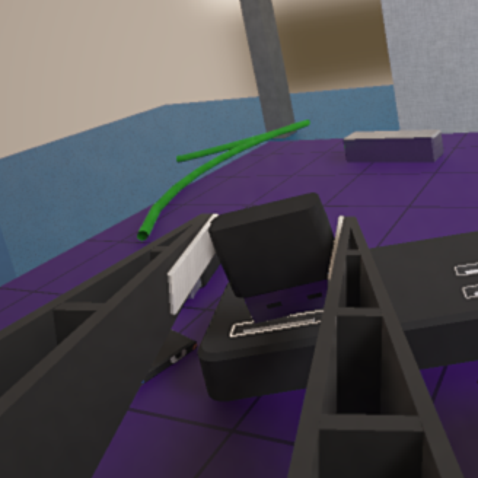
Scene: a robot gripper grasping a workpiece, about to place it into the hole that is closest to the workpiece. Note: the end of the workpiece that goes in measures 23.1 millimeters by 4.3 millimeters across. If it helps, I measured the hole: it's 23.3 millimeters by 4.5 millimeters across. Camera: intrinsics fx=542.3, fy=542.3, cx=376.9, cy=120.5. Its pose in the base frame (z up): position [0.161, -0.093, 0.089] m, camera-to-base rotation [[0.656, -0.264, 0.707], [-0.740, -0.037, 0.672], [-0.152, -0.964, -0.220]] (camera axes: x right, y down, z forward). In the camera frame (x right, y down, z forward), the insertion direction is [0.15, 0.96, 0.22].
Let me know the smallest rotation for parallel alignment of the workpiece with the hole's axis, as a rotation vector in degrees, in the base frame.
[-2, 11, 0]
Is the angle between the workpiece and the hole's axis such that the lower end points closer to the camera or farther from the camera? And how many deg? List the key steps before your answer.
Lower end at (300, 308)
20 mm back along its center line: (275, 242)
If it were straight, that would be at (285, 233)
The difference has a component of 4.2 px closer to the camera
At about 1.66 px/mm, that's 4.2 / 1.66 = 2.5 mm
Its top leans asin(2.5 / 20) = 7° that way, so its lower end points farther from the camera
Answer: Farther, 7 degrees
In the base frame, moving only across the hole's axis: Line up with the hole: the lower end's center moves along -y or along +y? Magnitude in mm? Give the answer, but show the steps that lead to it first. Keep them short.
Move right ≈ -6.2 mm, along [0.84, -0.54, 0.00]
Move farther from the camera ≈ 5.5 mm, along [0.54, 0.84, 0.00]
y: -6.2 × -0.54 + 5.5 × 0.84 = 8.0 mm
Answer: +y, 8.0 mm
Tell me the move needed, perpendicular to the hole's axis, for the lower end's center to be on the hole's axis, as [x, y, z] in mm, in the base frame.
[-2.2, 8.0, 0.0]
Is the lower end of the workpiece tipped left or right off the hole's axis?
Right
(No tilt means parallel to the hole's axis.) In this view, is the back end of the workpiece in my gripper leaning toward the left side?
Yes
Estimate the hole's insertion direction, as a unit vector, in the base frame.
[0.00, 0.00, -1.00]
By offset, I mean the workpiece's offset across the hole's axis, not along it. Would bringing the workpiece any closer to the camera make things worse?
Yes
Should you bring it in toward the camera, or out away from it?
Out away from it
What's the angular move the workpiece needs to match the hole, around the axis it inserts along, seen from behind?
3 degrees counterclockwise
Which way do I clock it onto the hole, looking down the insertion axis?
Counterclockwise
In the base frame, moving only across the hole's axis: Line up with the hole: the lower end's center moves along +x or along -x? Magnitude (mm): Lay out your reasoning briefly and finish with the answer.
Move right ≈ -6.2 mm, along [0.84, -0.54, 0.00]
Move farther from the camera ≈ 5.5 mm, along [0.54, 0.84, 0.00]
x: -6.2 × 0.84 + 5.5 × 0.54 = -2.2 mm
Answer: -x, 2.2 mm
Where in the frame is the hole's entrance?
(278, 323)
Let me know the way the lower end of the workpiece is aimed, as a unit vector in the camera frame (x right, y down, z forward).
[0.25, 0.90, 0.37]
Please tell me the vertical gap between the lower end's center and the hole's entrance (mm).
5.5 mm
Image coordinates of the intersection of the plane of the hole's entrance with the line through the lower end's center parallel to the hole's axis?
(304, 327)
